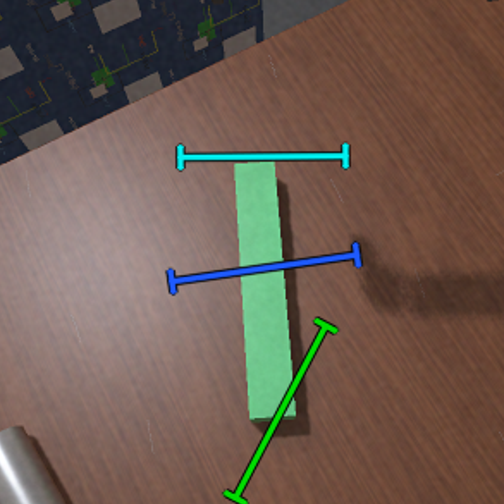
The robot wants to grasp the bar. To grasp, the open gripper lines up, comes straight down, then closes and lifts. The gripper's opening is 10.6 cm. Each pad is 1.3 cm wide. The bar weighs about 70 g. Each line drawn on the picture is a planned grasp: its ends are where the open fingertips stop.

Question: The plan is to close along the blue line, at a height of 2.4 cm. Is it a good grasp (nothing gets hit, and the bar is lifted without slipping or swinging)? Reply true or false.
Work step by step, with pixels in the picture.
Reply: Open fingertips: (171, 281) and (356, 255)
Way in: clear.
Between the pads: nothing. They close 0.3 cm short of it.
Answer: false
